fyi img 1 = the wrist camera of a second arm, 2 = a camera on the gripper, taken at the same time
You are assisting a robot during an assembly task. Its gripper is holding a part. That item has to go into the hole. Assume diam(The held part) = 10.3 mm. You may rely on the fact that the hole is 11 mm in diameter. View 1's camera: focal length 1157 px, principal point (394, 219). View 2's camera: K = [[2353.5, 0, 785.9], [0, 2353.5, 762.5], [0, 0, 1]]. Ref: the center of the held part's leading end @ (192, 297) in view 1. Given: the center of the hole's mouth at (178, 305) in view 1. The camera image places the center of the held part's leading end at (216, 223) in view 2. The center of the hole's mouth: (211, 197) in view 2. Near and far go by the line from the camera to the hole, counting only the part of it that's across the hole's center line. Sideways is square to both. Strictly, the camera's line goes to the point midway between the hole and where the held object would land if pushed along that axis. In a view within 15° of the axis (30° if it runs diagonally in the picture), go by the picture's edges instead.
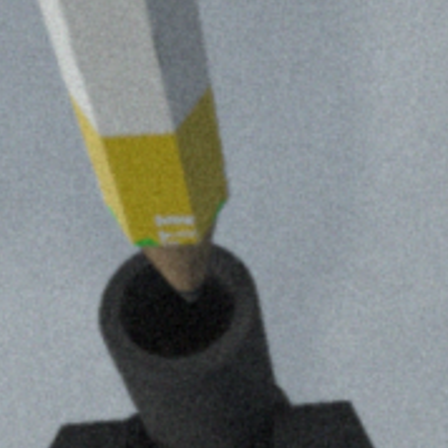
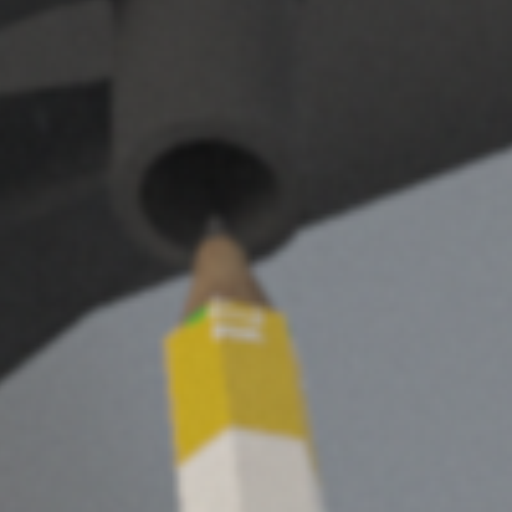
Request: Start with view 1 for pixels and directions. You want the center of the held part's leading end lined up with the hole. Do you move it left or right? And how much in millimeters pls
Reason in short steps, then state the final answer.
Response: Leading end at (192, 297), hole at (178, 305)
Gap along the axis ≈ 1.3 mm
Pushed straight in, it lands at (194, 304)
Its miss has a component of 16.0 px right
Scale that way ≈ 10.79 px/mm
Offset = 16.0 / 10.79 = 1.5 mm
Answer: Left, 1.5 mm
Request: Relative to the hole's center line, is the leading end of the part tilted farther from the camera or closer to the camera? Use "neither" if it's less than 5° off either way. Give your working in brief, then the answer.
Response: Leading end at (192, 297)
30 mm back along its center line: (139, 84)
If it were straight, that would be at (132, 103)
The difference has a component of 17.1 px farther from the camera
At about 10.95 px/mm, that's 17.1 / 10.95 = 1.6 mm
Its tail end leans asin(1.6 / 30) = 3° that way, so its leading end points closer to the camera
Answer: neither
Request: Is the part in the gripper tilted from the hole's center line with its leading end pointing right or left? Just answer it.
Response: Left
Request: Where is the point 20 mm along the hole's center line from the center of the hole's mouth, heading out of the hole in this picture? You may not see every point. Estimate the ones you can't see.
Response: (139, 190)
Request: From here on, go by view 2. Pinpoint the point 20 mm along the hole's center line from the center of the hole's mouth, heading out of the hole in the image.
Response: (215, 363)
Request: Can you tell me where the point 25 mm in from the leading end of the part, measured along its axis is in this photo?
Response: (244, 436)
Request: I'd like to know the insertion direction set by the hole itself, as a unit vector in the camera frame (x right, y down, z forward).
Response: [-0.17, -0.76, 0.63]
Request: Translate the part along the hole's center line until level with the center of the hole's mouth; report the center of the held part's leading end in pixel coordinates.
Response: (216, 213)
